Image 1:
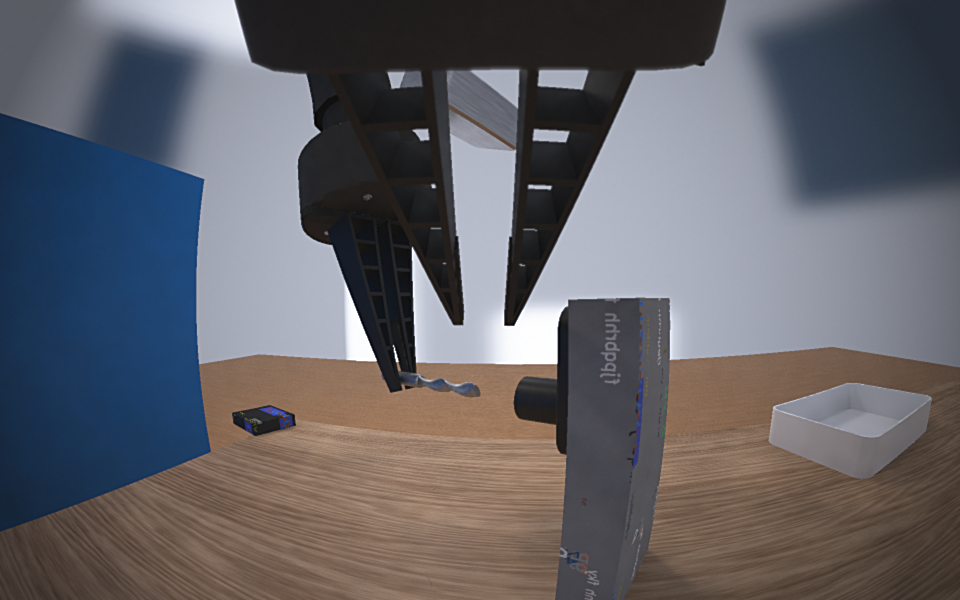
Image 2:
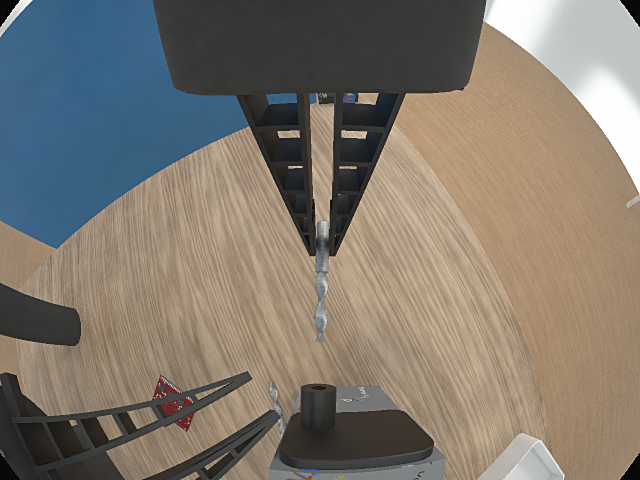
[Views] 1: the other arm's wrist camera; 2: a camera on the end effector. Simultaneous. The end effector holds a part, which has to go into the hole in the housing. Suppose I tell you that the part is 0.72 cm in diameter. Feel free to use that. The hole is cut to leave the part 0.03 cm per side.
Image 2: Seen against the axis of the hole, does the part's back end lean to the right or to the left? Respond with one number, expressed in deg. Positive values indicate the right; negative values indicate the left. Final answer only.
0.2
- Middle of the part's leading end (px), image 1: [477, 390]
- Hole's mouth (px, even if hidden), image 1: [525, 397]
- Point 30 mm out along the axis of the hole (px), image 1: [469, 389]
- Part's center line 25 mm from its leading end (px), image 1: [437, 384]
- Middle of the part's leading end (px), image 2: [320, 341]
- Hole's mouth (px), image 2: [318, 387]
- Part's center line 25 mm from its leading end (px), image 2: [321, 295]
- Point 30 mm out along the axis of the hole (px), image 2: [319, 333]
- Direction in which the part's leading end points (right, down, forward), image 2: [-0.02, 0.94, -0.33]
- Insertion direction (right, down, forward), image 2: [-0.02, 0.94, -0.33]
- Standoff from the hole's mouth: 25.6 mm
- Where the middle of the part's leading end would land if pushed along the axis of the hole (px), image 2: [319, 388]
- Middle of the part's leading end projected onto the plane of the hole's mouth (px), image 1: [525, 397]
